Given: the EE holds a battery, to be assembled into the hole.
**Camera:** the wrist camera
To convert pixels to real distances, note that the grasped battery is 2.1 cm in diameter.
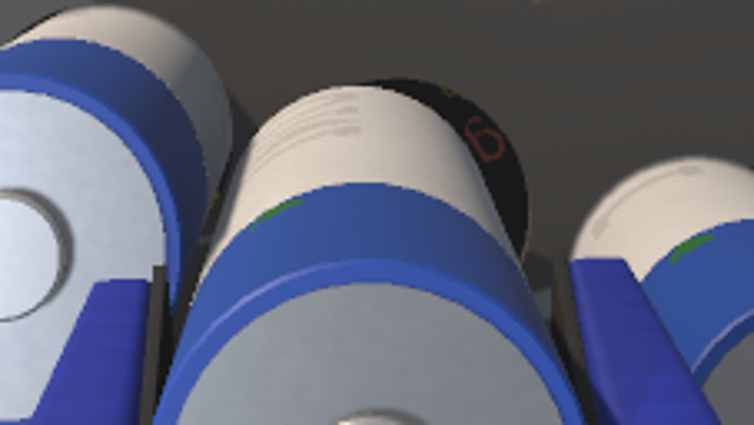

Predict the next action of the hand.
Move the battery 3.4 mm to the right. Then slide it straight in.
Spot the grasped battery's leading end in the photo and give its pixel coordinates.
(357, 218)
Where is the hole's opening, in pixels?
(398, 213)
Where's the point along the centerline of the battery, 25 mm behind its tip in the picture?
(360, 285)
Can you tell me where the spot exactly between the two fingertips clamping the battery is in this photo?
(363, 348)
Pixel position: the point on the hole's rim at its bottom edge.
(398, 350)
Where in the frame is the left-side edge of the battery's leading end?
(226, 218)
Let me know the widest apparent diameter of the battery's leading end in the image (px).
268
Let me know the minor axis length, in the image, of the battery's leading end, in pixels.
260
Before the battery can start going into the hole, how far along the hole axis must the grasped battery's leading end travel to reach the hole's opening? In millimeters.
Can't tell exactly when looking along the axis: roughly 0 to 9 mm. A look from the side would settle it.
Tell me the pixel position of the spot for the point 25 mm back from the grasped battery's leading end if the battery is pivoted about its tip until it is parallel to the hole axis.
(360, 285)
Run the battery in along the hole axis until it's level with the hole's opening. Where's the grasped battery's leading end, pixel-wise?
(356, 208)
